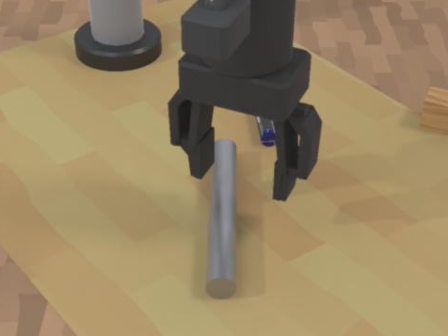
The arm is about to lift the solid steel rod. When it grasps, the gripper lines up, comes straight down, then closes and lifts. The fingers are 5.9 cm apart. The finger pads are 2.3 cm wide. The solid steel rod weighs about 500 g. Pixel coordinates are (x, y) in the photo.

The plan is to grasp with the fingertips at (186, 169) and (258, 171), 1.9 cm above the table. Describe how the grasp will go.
It slips out of the fingers as they lift.
